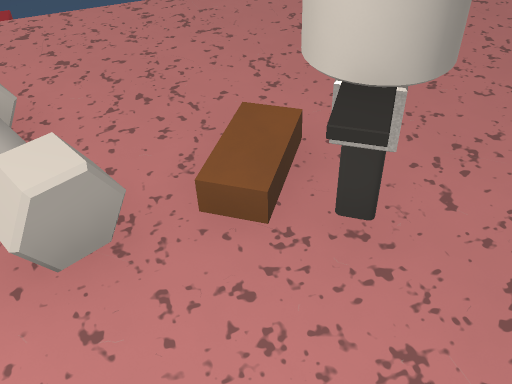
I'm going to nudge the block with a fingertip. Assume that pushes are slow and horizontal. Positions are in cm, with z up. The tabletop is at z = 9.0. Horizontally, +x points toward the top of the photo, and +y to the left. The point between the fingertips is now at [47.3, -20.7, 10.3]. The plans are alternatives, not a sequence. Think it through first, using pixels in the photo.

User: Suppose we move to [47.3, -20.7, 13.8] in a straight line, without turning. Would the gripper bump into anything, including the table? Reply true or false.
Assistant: Path of the gripper's tip: [355, 209] to [362, 157]
Height above the table: 1.3 cm to 4.8 cm
Nothing is in the way.
Answer: false

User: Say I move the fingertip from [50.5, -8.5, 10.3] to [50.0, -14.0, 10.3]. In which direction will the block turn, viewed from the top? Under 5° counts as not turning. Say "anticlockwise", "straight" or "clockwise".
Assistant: Center of mass: [254, 157]
Path: [143, 177] to [235, 180]
Looking along the push, its line passes 2.5 cm right of the center of mass.
Pushing on the right turns it counterclockwise.
Answer: anticlockwise
